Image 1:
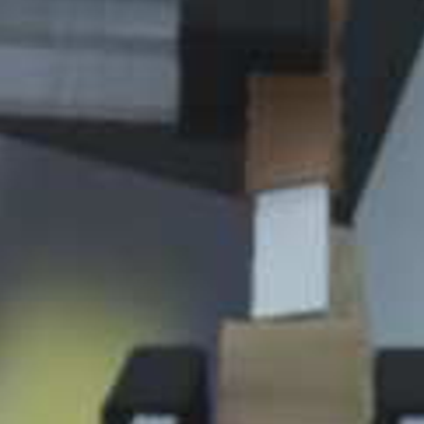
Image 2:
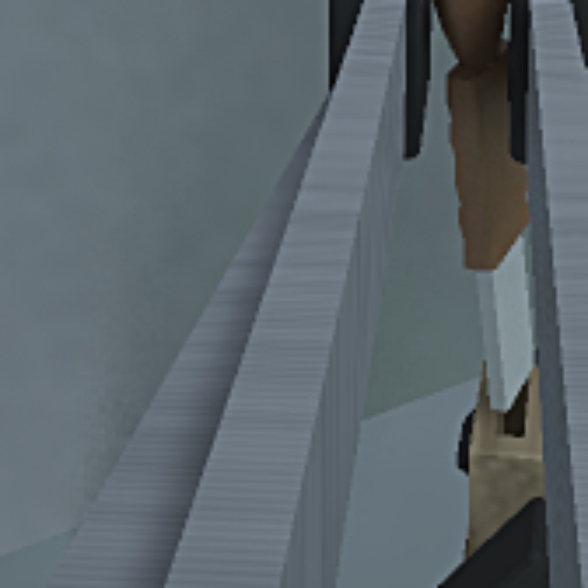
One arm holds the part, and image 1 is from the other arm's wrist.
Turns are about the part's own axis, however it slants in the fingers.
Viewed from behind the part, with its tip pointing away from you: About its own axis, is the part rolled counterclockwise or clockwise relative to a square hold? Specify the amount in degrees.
Clockwise, 23 degrees
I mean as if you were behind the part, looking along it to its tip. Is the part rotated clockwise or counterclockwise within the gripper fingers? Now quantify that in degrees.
Clockwise, 23 degrees
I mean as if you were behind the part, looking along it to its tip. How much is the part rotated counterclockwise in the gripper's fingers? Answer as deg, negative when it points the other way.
-23
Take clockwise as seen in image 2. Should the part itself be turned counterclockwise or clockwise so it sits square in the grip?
Counterclockwise
